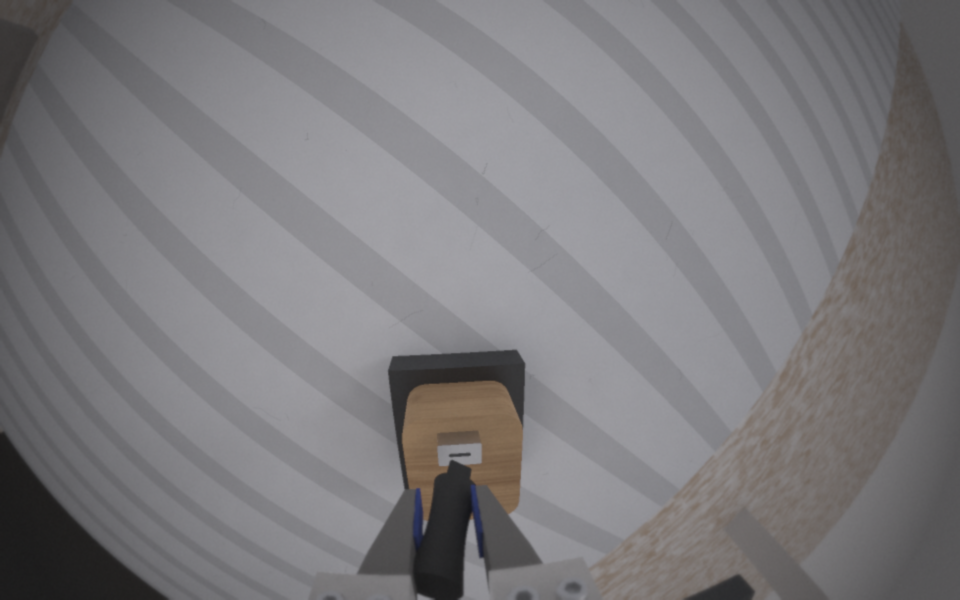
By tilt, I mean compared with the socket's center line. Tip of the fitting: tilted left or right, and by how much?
Right by 11°

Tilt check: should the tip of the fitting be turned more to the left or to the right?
left

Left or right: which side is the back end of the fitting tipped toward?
Left

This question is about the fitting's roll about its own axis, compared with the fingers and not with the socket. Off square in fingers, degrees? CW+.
+29°

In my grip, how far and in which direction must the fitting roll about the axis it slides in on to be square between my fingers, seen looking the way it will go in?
29° counterclockwise

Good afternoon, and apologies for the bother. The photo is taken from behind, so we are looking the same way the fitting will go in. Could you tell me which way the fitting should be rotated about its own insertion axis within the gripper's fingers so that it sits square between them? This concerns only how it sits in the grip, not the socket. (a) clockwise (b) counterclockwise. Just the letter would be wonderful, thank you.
b

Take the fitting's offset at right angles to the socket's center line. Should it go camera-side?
No.

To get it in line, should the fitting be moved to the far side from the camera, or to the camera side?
To the far side from the camera, 4.4 mm.

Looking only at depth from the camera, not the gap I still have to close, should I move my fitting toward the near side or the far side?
Toward the far side.

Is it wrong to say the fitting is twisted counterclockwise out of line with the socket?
Yes
